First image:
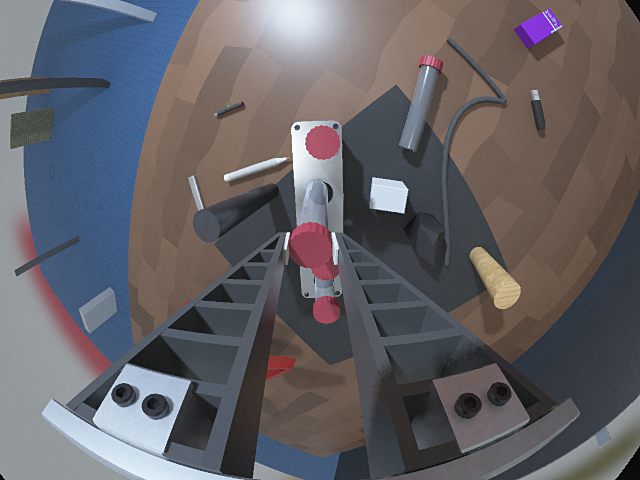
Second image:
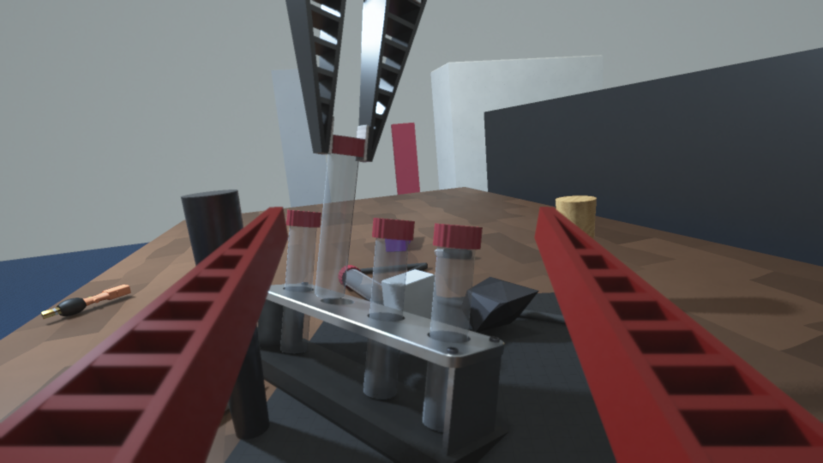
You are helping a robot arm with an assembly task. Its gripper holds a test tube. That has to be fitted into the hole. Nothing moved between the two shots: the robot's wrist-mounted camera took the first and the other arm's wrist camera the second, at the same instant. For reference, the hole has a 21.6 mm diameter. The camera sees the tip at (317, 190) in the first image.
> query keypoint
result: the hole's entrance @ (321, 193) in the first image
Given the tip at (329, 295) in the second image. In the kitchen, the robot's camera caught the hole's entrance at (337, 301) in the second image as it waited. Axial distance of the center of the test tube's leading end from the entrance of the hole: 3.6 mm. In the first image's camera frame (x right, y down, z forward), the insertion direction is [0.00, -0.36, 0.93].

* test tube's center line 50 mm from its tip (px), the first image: (314, 212)
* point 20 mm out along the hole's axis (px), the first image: (322, 198)
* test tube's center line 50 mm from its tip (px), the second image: (337, 218)
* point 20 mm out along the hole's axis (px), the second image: (339, 270)
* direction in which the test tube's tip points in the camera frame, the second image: [-0.13, 0.98, 0.17]
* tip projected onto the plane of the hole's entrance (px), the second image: (329, 300)
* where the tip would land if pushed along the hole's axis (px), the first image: (317, 189)
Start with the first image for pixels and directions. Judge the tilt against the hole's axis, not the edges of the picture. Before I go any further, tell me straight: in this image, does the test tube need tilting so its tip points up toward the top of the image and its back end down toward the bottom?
No
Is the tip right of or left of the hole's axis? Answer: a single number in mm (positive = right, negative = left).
-3.9
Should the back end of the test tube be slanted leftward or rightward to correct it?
It should be slanted rightward.
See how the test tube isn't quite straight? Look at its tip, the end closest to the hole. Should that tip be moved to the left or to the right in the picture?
Left
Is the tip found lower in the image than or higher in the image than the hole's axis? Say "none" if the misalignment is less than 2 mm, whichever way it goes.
higher
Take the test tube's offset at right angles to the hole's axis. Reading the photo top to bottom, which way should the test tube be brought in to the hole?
Toward the bottom
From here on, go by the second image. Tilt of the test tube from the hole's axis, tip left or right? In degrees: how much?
left, 1°
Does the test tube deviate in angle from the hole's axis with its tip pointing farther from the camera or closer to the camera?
farther
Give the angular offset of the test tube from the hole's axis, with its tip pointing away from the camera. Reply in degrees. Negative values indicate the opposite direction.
+8
